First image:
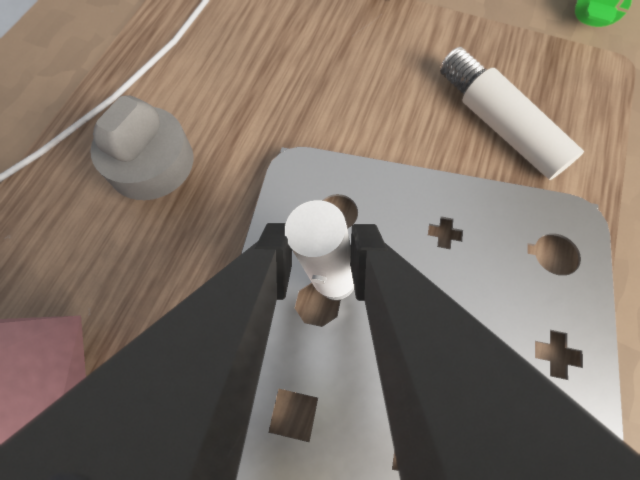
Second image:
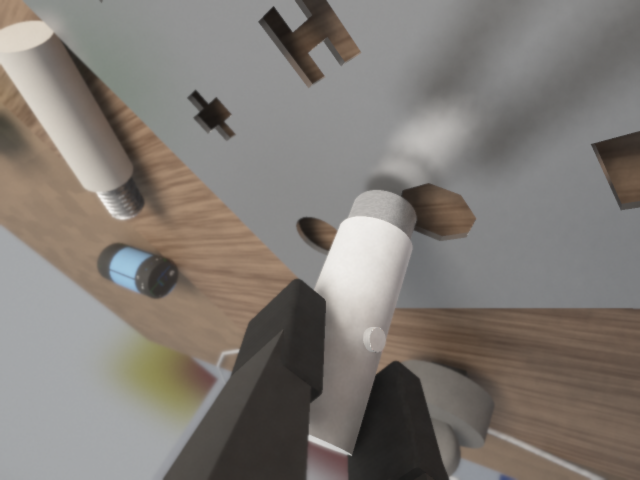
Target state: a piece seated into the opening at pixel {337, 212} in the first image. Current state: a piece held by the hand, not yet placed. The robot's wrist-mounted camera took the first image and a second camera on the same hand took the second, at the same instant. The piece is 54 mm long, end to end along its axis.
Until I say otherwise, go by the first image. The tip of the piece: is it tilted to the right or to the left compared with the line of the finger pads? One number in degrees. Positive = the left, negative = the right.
-9
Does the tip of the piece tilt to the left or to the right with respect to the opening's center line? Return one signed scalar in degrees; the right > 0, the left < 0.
9
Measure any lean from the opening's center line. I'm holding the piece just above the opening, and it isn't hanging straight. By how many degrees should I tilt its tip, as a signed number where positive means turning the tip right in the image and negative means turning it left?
-9°
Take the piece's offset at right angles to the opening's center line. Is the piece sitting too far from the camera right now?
No
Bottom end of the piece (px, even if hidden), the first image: [336, 281]
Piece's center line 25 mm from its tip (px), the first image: [328, 261]
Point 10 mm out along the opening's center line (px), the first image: [338, 201]
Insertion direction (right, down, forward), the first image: [0.00, 0.38, 0.92]
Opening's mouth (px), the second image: [321, 237]
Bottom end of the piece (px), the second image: [385, 210]
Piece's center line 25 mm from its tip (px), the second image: [354, 298]
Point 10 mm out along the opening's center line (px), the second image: [305, 261]
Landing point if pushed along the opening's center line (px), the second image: [388, 204]
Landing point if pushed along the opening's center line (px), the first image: [336, 282]
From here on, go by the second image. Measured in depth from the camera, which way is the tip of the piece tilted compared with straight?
Toward the camera
